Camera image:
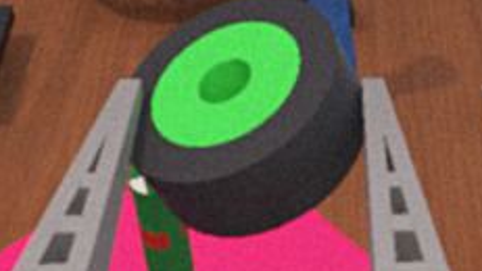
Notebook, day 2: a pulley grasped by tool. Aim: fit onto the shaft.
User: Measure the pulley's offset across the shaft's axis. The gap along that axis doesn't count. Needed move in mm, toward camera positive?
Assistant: -4 mm
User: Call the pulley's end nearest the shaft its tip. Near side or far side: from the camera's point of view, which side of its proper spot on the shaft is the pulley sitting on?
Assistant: Near side
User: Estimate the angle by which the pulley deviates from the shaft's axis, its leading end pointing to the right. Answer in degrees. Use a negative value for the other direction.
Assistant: 21
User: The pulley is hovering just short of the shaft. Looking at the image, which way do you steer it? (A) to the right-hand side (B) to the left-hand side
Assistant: B
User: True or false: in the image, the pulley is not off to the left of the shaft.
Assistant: True
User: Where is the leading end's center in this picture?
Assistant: (263, 140)
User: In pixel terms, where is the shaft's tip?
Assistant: (154, 173)
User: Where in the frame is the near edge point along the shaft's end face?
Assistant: (155, 193)
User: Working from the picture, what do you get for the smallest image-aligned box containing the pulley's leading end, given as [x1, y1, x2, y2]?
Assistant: [162, 56, 369, 240]
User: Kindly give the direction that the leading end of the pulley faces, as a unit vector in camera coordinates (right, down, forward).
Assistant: [0.34, 0.70, 0.62]
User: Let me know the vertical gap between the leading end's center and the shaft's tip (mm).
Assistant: 9 mm
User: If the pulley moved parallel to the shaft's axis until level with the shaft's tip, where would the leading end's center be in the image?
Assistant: (265, 174)
